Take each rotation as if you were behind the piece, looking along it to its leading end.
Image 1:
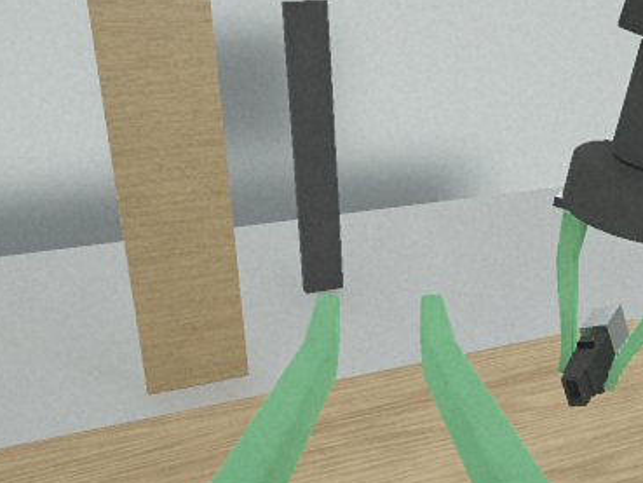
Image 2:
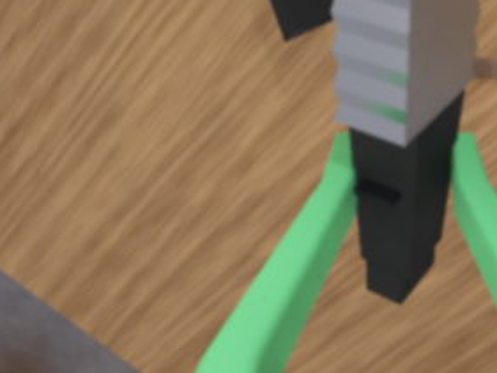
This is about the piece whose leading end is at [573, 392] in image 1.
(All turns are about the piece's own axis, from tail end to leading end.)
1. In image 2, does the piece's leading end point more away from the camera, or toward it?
away
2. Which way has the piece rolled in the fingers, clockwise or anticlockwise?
clockwise
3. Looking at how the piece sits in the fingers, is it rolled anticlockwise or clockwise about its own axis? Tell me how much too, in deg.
30 degrees clockwise
